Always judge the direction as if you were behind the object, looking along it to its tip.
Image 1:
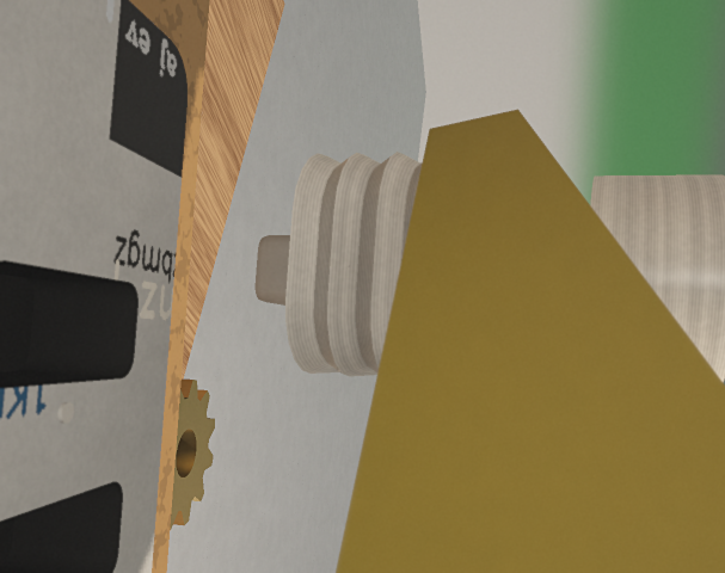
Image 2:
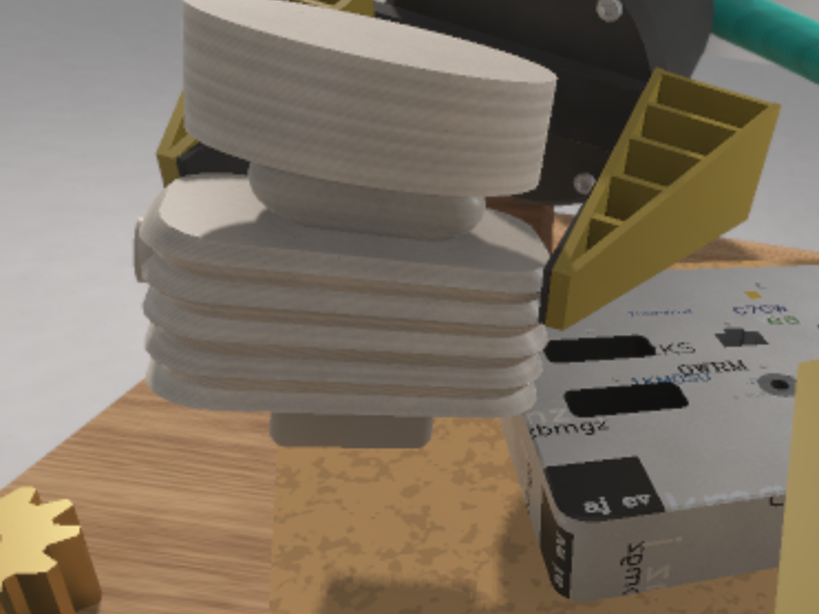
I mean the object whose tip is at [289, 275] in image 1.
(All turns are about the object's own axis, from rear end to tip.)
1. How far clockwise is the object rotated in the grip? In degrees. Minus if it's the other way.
-29
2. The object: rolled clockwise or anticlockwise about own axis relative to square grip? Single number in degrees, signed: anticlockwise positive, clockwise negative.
29
